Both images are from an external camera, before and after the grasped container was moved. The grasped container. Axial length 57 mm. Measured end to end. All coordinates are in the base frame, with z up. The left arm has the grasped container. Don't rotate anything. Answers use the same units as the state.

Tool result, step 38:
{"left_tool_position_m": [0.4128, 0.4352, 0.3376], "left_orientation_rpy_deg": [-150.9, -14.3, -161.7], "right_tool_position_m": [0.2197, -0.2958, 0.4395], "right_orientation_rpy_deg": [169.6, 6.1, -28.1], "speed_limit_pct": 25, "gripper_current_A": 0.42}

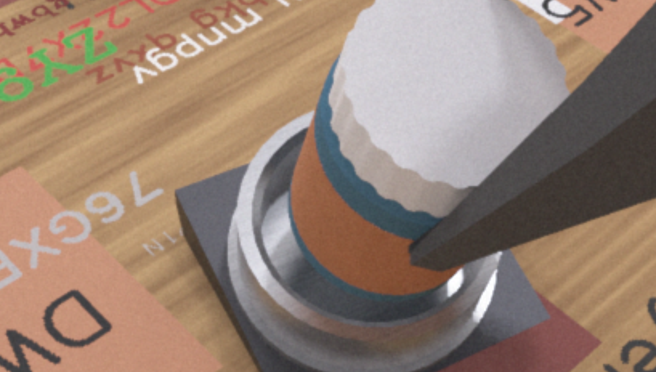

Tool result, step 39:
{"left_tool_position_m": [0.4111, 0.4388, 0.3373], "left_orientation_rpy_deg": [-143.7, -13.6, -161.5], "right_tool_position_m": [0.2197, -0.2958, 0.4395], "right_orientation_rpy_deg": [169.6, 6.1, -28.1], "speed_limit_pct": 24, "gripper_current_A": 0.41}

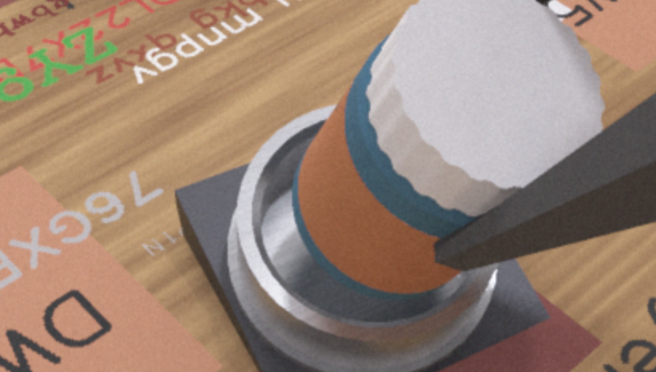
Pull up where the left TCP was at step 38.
[0.4128, 0.4352, 0.3376]
